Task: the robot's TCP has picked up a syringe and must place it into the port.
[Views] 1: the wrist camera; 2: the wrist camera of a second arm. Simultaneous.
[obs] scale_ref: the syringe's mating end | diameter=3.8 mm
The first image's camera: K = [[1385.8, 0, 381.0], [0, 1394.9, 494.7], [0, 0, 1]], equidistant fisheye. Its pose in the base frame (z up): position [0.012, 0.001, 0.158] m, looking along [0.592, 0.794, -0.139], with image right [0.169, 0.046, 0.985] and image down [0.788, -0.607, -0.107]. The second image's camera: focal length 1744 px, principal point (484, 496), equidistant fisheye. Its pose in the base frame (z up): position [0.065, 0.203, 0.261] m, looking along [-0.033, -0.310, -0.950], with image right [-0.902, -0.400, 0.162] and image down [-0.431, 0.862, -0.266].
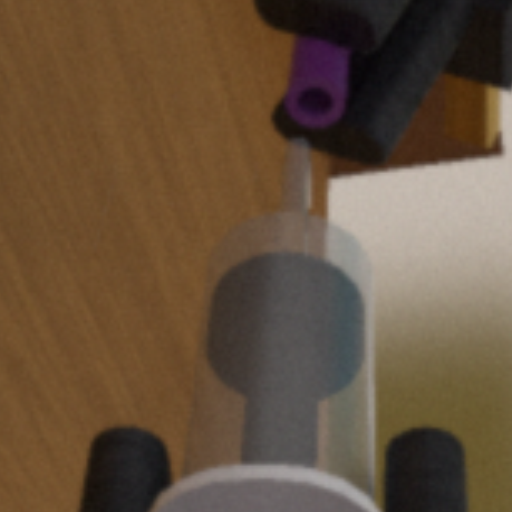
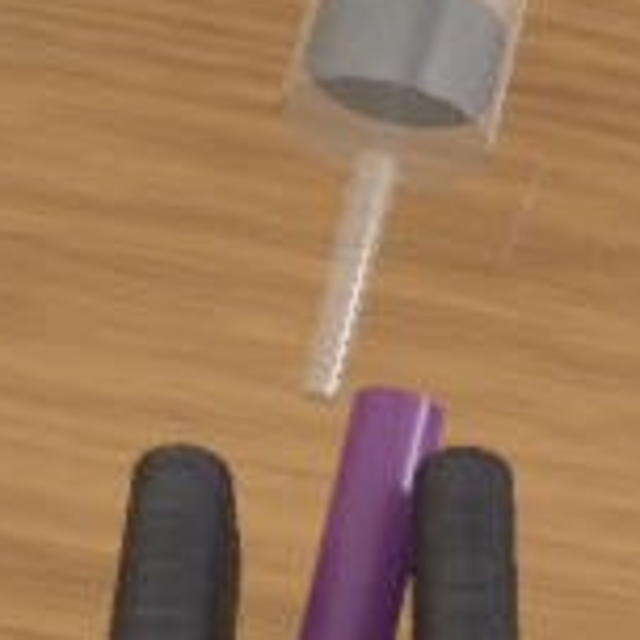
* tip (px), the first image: (297, 148)
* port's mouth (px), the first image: (315, 102)
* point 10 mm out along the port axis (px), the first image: (309, 150)
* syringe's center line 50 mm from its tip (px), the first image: (279, 452)
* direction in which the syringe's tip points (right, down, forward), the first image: [-0.01, -0.76, 0.65]
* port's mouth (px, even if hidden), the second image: (399, 405)
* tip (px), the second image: (319, 399)
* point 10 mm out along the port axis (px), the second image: (425, 291)
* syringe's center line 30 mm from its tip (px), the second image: (398, 78)
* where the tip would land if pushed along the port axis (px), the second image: (318, 401)
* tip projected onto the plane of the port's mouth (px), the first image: (297, 147)

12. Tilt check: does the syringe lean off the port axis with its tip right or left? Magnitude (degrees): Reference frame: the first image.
left, 2°

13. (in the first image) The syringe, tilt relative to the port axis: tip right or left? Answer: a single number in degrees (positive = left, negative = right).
2

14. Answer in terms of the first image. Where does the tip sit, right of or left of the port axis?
left

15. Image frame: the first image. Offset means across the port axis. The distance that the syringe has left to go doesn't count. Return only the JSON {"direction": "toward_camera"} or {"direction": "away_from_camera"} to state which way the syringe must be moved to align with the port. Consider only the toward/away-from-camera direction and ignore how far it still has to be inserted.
{"direction": "toward_camera"}
